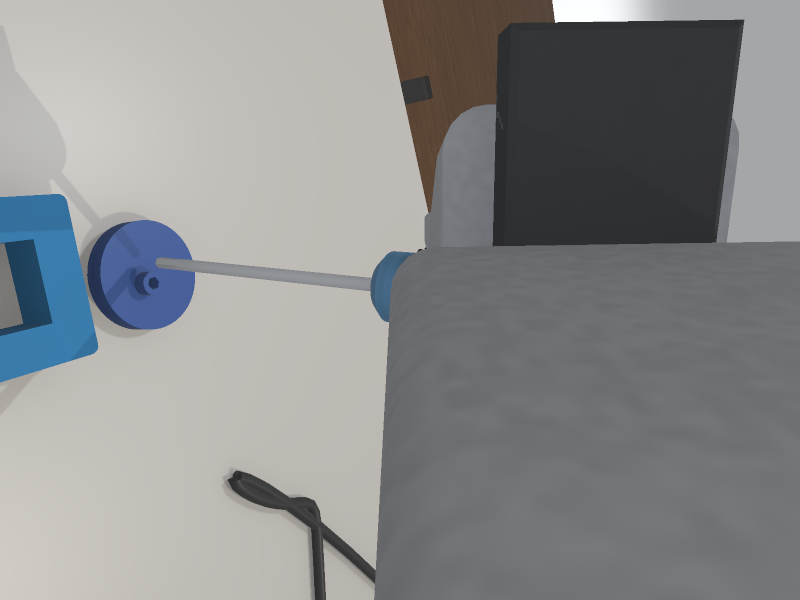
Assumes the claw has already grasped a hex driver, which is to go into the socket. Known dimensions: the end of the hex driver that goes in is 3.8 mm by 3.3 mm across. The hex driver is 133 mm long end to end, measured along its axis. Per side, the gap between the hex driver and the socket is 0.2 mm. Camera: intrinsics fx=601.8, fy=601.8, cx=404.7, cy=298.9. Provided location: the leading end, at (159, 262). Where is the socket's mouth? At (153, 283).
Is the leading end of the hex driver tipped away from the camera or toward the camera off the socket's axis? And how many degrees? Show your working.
If it were straight, the hex driver would be seen about 38° from end-on
It's seen about 43° from end-on
Its tail end leans 43 - 38 = 5° away from the camera, so its leading end points toward the camera
Final answer: Toward, 5°

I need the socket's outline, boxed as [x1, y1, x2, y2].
[148, 277, 158, 289]

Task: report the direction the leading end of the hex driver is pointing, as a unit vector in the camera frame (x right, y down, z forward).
[-0.90, -0.10, 0.41]

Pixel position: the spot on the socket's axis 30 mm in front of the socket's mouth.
(217, 279)

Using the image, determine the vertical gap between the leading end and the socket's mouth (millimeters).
3.5 mm

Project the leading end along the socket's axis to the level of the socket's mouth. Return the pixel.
(152, 263)

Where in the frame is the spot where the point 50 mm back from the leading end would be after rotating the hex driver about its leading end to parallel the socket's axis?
(273, 252)
